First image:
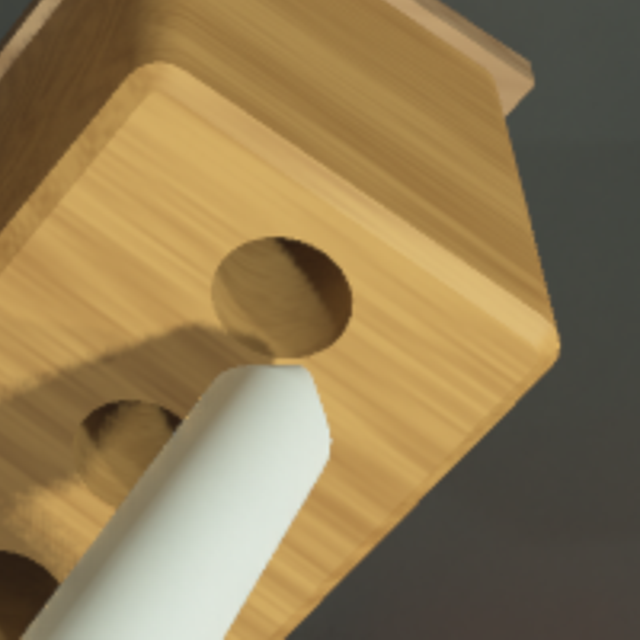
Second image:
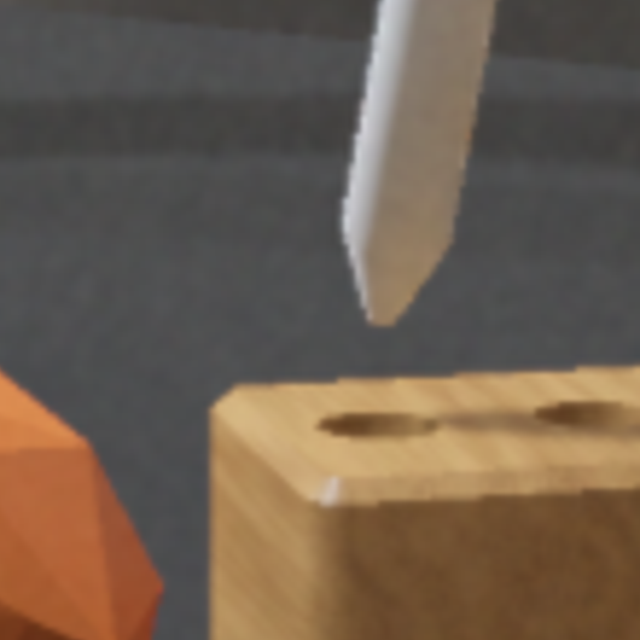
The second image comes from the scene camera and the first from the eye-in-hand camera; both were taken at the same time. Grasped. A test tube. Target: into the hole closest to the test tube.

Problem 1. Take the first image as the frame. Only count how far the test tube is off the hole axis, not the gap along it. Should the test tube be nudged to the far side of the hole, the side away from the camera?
No
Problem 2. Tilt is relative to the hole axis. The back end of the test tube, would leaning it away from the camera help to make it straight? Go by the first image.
Yes
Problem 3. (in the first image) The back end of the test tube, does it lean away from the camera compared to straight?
No
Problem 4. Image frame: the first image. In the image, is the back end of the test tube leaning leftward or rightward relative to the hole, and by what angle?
Leftward, 16°
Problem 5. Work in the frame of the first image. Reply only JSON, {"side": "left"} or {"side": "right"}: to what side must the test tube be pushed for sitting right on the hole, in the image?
{"side": "left"}
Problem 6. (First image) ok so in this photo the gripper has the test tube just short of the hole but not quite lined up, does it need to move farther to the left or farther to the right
farther to the left
